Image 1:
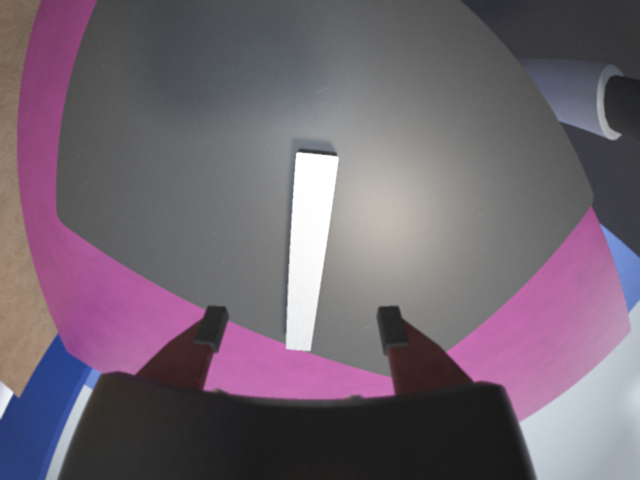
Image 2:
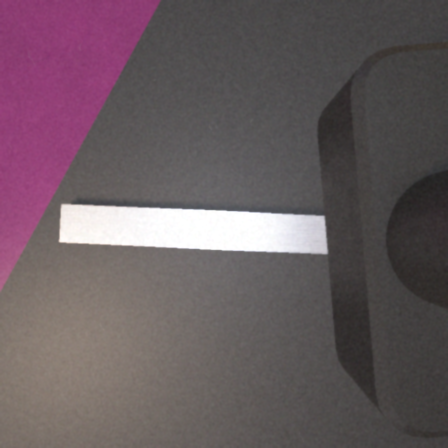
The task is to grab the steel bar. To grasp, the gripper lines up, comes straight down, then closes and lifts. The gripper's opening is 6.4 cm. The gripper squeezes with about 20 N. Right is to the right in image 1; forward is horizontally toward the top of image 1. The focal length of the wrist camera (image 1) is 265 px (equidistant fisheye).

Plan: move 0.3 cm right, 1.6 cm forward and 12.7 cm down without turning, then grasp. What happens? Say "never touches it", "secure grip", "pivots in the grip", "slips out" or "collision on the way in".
pivots in the grip

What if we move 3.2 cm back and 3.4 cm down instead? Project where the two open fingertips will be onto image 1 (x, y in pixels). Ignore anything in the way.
[254, 305] and [360, 305]

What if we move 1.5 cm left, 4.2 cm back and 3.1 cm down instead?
[232, 319] and [334, 320]

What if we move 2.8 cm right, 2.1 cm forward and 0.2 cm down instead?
[287, 273] and [448, 269]

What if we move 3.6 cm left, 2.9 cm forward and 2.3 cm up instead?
[110, 293] and [278, 304]

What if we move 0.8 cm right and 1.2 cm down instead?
[251, 293] and [390, 291]

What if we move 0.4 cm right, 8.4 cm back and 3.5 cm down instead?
[271, 352] and [358, 352]

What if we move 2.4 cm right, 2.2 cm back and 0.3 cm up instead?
[284, 349] and [417, 344]

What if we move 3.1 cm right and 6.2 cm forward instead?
[289, 166] and [485, 172]
